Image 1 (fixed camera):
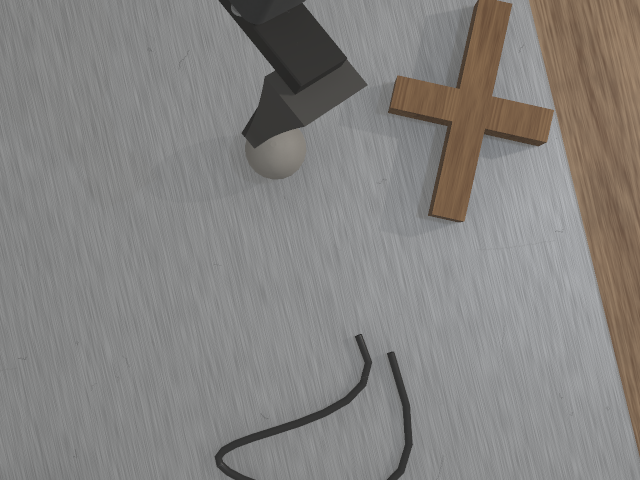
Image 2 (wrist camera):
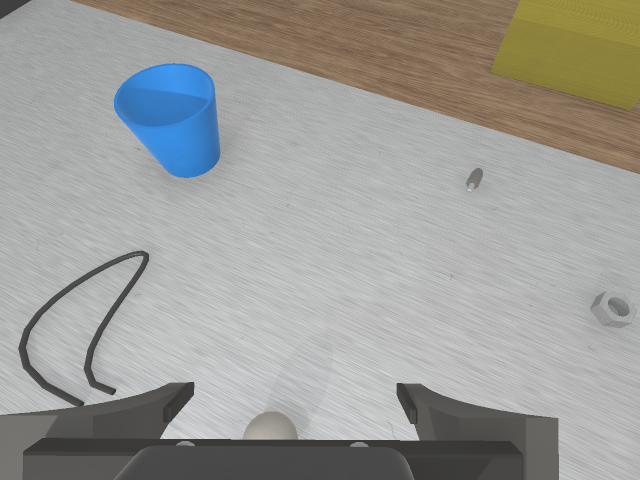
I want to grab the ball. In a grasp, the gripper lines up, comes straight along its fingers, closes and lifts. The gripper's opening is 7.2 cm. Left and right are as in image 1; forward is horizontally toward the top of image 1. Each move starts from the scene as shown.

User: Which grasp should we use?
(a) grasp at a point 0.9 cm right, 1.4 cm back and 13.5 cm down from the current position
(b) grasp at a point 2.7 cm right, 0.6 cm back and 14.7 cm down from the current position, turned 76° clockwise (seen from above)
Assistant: (b)

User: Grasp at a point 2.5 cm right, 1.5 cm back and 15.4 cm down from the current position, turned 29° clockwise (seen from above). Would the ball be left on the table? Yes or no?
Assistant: No
